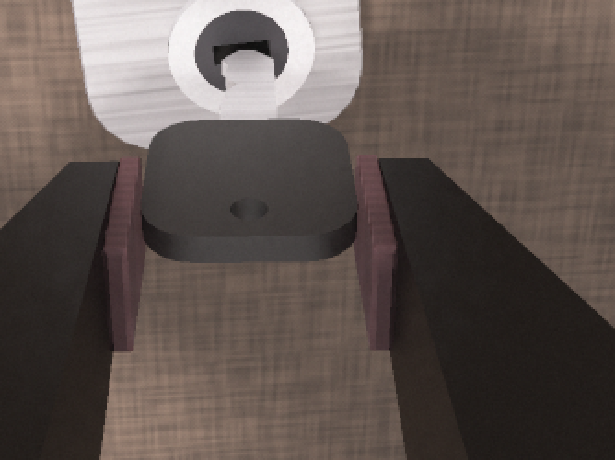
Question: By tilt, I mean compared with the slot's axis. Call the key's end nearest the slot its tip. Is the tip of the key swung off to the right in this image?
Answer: Yes.
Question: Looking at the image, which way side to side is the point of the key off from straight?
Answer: Right
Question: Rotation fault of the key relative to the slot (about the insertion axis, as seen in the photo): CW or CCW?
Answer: CW
